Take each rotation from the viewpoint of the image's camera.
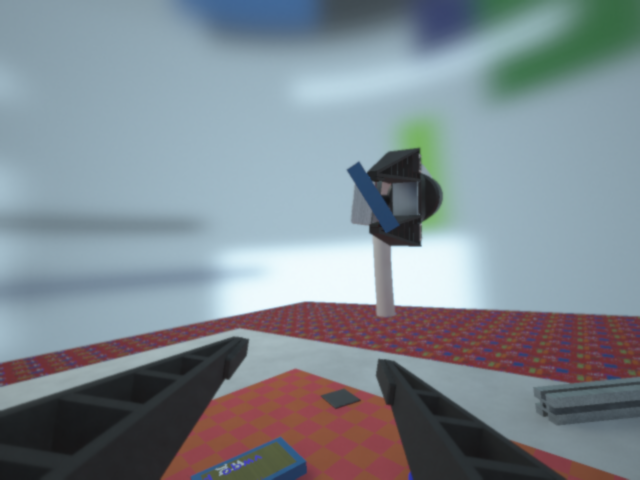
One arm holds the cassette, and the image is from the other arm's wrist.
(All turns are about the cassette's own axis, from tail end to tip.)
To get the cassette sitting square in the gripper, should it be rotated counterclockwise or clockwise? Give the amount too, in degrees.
clockwise, 30°

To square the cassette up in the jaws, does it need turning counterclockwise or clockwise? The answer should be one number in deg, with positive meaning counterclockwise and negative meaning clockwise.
-30
